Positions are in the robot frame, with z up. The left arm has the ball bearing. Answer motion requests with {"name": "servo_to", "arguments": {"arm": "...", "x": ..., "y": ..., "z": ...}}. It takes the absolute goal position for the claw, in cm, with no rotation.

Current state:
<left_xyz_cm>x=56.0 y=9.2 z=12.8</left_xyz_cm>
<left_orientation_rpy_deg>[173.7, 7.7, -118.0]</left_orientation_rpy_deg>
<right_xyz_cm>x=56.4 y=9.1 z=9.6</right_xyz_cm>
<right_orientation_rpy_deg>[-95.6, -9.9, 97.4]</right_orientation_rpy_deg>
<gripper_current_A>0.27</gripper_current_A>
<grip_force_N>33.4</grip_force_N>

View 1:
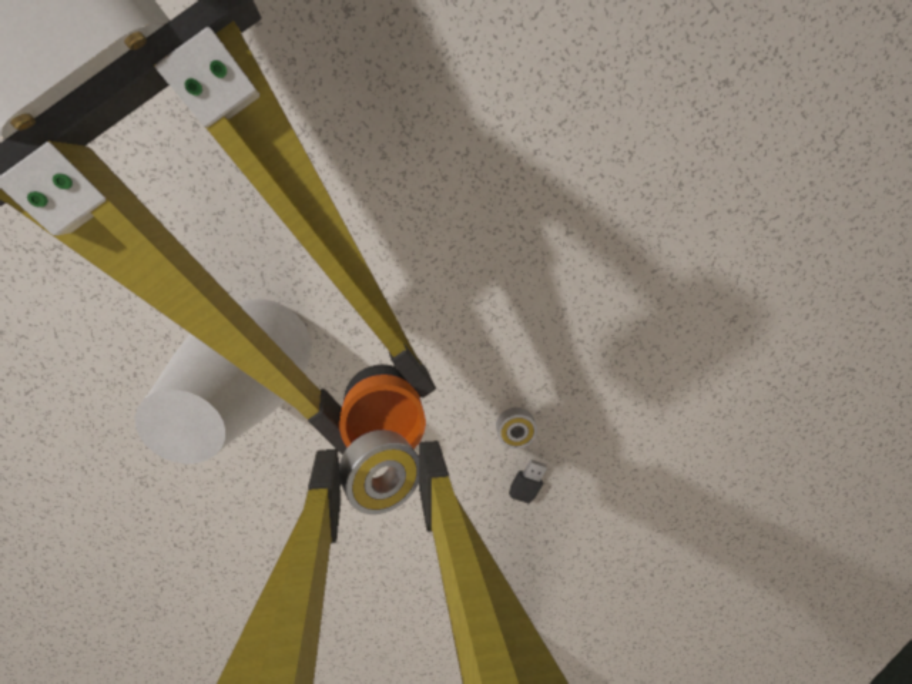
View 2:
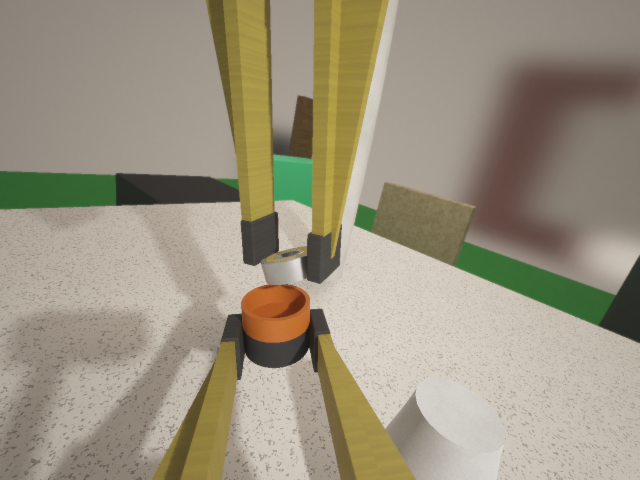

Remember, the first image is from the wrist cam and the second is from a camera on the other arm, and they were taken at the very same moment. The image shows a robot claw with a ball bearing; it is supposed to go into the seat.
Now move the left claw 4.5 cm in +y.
{"name": "servo_to", "arguments": {"arm": "left", "x": 56.0, "y": 13.7, "z": 12.8}}
